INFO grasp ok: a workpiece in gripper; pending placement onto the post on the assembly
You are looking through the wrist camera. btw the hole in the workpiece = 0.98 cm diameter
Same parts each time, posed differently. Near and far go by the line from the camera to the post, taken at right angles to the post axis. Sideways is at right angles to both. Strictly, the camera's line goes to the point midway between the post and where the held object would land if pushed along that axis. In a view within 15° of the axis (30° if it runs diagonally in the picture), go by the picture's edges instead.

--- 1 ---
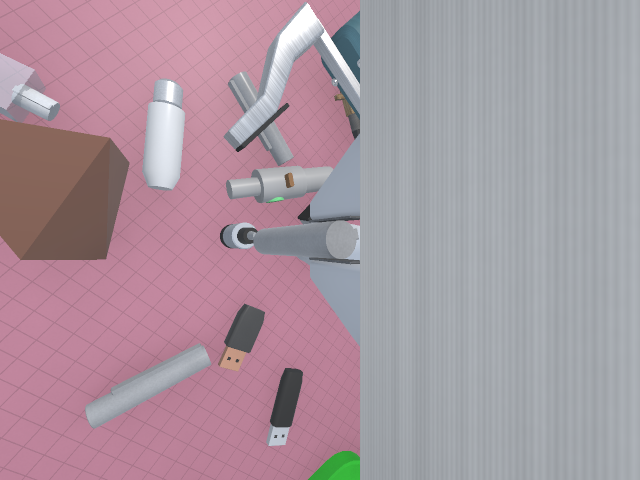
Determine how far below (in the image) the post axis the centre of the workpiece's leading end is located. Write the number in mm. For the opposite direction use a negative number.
+3
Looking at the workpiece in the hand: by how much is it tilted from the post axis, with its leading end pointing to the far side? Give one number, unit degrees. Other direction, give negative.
-3
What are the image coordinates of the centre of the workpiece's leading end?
[265, 241]
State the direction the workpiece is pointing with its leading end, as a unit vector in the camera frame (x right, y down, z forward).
[-0.56, 0.01, 0.83]

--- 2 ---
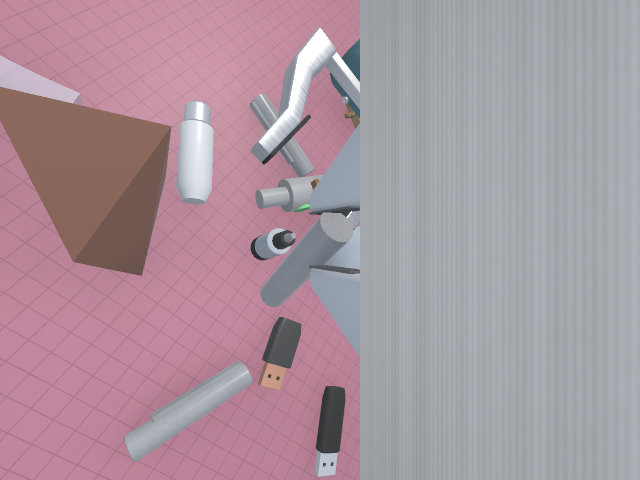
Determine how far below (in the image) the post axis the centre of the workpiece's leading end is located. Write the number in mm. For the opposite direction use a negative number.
+24
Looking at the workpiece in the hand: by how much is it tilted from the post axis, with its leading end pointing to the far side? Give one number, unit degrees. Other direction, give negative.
-5
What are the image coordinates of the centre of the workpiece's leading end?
[272, 294]
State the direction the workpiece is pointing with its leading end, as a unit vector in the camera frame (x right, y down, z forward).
[-0.47, 0.51, 0.72]

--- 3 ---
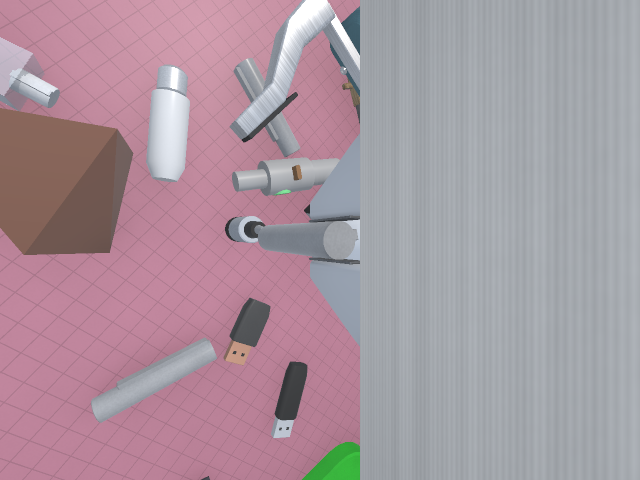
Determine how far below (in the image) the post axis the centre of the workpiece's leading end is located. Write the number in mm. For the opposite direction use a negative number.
+4
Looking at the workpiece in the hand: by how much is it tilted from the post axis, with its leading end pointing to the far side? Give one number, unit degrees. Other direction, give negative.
0
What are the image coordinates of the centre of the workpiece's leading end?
[269, 237]
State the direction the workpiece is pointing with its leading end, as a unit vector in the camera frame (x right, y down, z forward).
[-0.52, -0.02, 0.85]

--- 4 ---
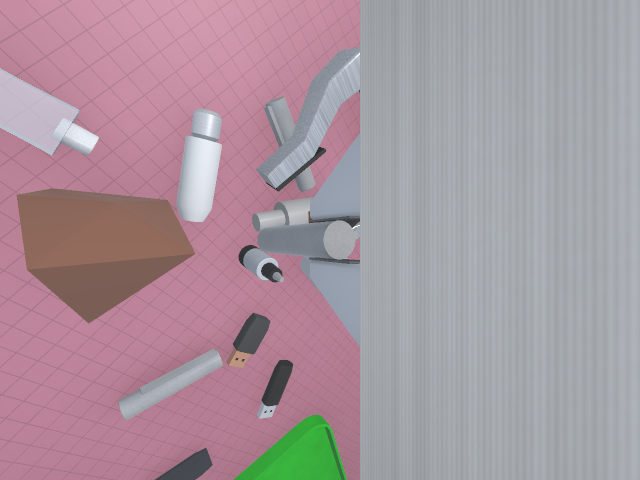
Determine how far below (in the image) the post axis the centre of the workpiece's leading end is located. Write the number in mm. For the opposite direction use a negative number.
-13
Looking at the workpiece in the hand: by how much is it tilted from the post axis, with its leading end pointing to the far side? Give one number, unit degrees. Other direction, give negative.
+14
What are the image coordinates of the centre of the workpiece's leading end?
[269, 239]
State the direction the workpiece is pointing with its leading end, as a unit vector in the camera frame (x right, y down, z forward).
[-0.53, 0.00, 0.85]

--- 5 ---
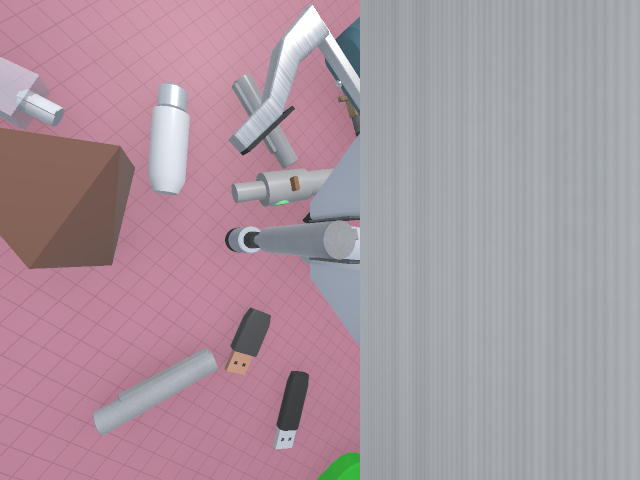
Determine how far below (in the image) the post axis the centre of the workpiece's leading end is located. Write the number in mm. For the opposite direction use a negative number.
0
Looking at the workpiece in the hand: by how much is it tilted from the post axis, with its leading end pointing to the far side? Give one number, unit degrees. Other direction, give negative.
0
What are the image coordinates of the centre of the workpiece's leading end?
[269, 239]
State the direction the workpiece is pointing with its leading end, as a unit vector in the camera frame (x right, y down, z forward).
[-0.53, 0.00, 0.85]

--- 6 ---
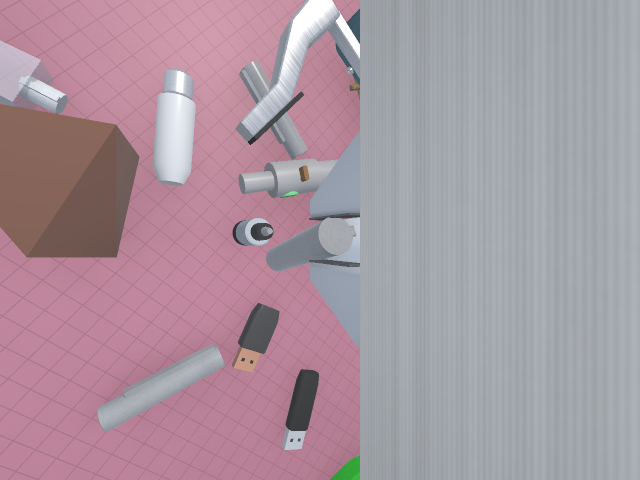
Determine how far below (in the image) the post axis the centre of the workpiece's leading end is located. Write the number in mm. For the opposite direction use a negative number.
+13
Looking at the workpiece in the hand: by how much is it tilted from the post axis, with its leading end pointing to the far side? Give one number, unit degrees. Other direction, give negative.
+4
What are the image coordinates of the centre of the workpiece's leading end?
[278, 258]
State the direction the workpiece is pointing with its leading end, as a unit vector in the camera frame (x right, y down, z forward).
[-0.43, 0.18, 0.88]

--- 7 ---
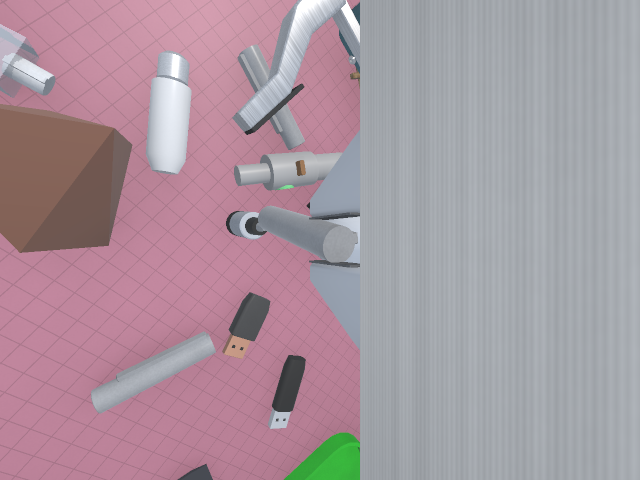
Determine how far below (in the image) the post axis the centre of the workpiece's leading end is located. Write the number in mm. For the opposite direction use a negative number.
-5
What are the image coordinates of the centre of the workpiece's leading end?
[270, 218]
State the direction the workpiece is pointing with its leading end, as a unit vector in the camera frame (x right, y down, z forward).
[-0.51, -0.20, 0.83]

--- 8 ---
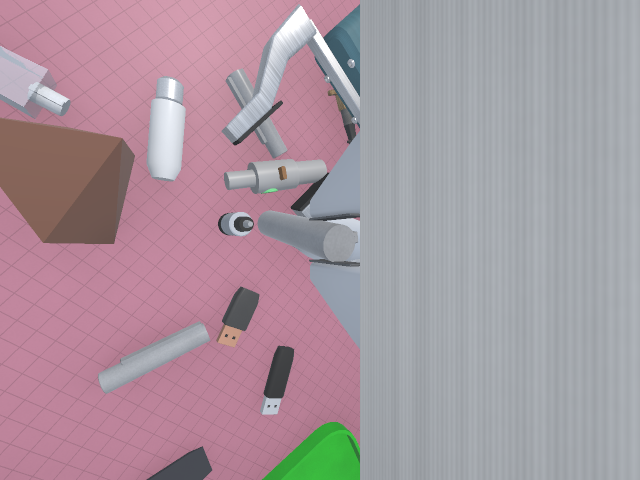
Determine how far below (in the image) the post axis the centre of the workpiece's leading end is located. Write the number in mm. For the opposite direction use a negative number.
0
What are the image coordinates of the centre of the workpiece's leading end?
[269, 223]
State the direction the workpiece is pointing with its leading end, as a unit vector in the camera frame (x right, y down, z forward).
[-0.52, -0.16, 0.84]
